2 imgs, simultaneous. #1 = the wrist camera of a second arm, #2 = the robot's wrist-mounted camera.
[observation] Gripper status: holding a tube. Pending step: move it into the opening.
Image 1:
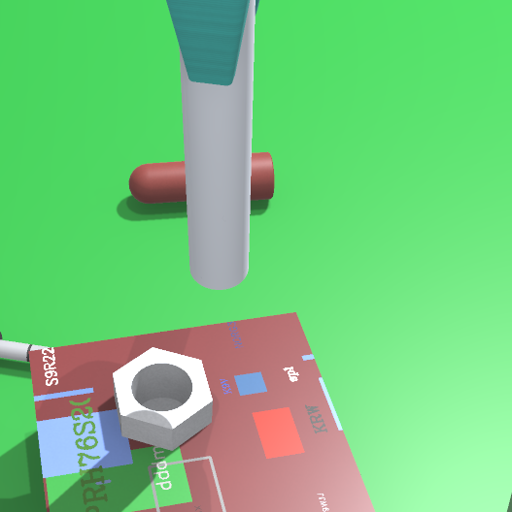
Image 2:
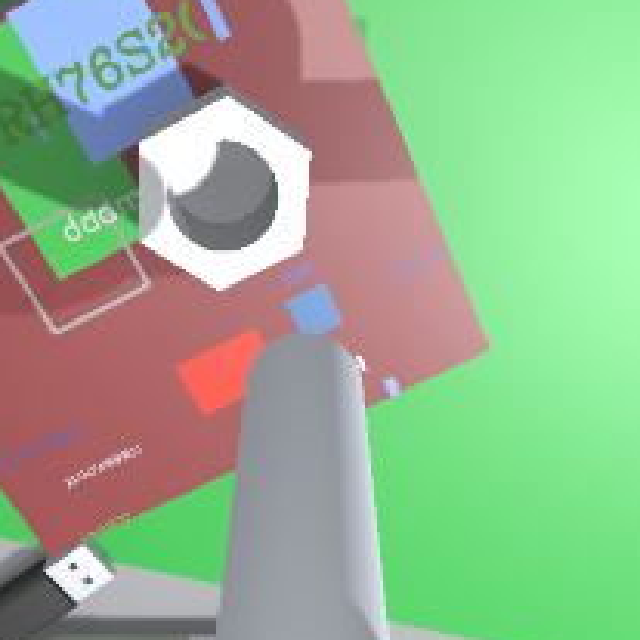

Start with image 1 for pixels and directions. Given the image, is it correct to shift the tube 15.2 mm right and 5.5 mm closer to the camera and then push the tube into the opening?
Not yet. That move goes the wrong way. Swing the tube's rear end 2.3 degrees right and 5.2 degrees farther from the camera, pivoting on its tip. Move the tube 15.2 mm left and 5.5 mm closer to the camera. Then push it straight in.
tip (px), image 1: [219, 267]
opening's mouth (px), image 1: [161, 386]
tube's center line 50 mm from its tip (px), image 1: [217, 120]
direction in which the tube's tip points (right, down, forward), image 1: [0.06, 0.65, 0.76]
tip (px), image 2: [304, 387]
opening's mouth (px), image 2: [223, 197]
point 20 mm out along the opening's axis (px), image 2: [227, 235]
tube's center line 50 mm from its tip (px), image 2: [302, 602]
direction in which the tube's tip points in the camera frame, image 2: [0.02, -0.50, 0.86]
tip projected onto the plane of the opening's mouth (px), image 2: [279, 278]
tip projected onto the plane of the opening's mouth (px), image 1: [214, 373]

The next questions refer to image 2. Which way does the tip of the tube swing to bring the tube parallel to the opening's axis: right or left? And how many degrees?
left, 5.4 degrees
